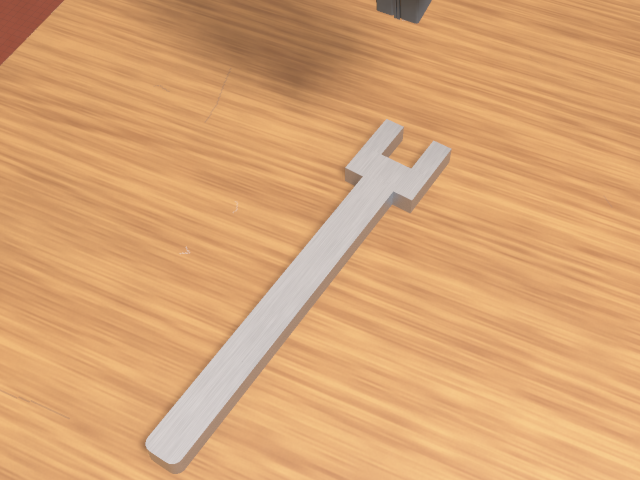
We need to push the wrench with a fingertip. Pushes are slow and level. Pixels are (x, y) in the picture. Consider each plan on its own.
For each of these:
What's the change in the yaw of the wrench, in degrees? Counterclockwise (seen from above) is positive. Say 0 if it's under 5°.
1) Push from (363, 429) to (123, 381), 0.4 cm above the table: -22
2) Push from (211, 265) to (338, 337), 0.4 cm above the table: 26
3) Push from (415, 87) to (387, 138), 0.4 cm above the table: 0
